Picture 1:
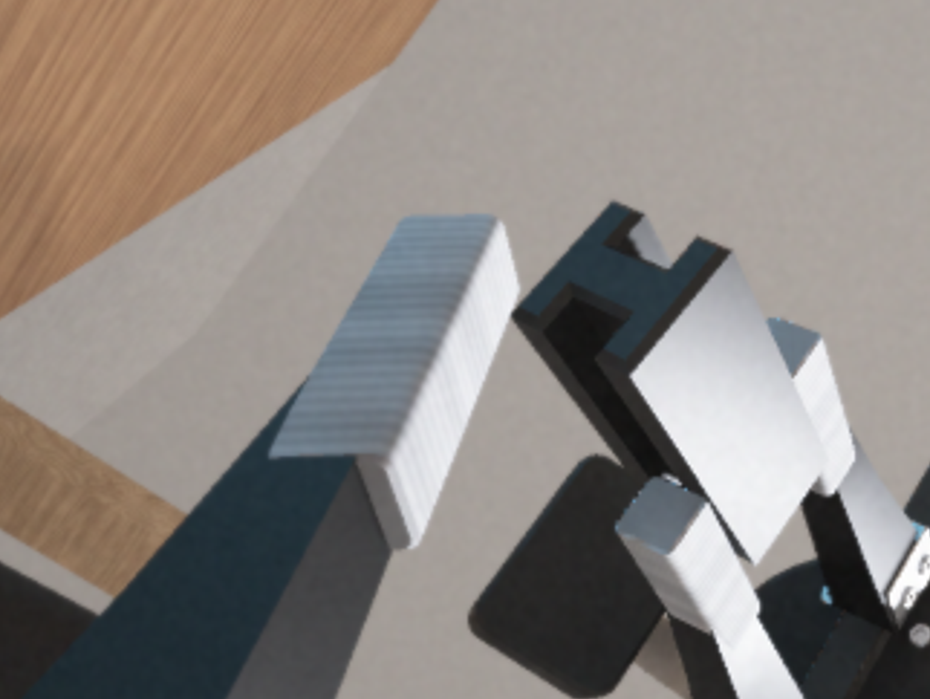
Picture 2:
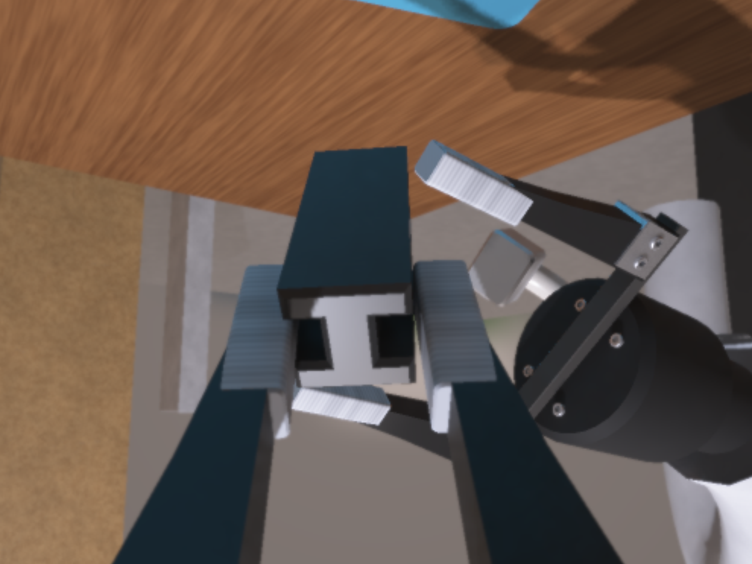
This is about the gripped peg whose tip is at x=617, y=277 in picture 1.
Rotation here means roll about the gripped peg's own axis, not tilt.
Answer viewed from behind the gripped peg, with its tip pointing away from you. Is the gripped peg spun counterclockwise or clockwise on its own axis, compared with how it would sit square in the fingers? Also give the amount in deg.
4° counterclockwise

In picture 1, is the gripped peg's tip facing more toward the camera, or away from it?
toward

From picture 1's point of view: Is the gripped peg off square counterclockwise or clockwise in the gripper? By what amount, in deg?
4° clockwise

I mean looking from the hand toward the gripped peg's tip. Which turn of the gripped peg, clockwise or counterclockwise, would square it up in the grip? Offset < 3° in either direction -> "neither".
clockwise
